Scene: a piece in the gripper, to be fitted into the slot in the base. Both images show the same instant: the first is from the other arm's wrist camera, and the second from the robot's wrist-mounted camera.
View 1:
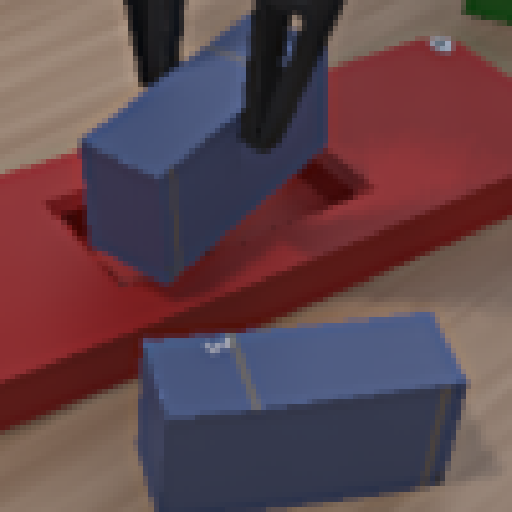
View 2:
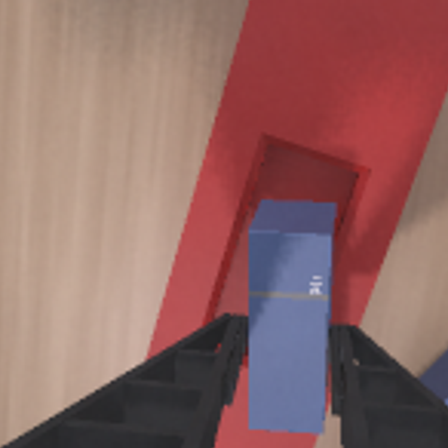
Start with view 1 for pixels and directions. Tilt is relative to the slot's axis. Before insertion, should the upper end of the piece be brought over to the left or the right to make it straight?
right
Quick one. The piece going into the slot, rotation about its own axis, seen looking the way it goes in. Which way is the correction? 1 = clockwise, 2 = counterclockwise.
1
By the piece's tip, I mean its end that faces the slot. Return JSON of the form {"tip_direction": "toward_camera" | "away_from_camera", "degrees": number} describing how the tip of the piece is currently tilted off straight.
{"tip_direction": "away_from_camera", "degrees": 4}
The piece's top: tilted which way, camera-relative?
Toward the camera.
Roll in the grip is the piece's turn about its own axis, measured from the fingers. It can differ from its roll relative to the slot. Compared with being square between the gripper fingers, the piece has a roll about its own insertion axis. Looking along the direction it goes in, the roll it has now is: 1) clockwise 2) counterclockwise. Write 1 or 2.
2
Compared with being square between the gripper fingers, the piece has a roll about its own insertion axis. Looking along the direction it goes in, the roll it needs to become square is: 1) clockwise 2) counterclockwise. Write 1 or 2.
1
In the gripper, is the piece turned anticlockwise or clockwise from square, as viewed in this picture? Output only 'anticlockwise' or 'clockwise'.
anticlockwise
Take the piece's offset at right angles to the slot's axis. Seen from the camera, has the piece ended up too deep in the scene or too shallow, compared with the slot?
Too shallow
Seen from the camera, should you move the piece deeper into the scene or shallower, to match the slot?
Deeper
